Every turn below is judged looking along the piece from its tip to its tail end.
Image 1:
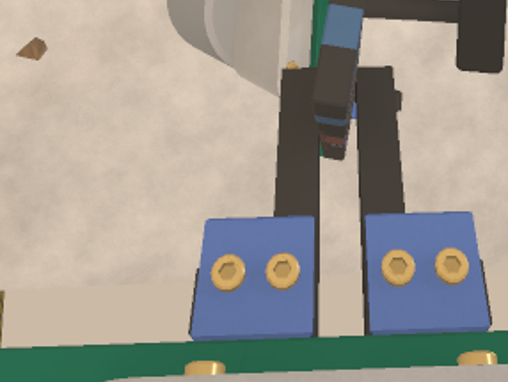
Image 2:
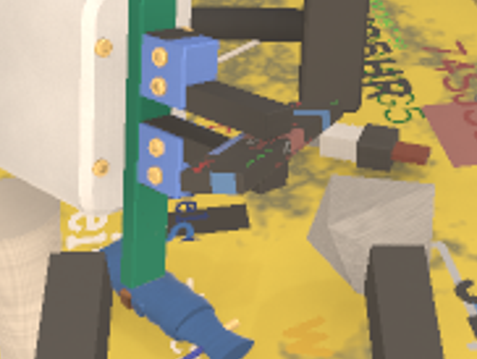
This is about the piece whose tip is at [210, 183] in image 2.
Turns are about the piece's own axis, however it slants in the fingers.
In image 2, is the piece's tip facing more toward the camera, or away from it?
toward

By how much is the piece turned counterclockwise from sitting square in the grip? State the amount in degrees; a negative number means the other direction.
11
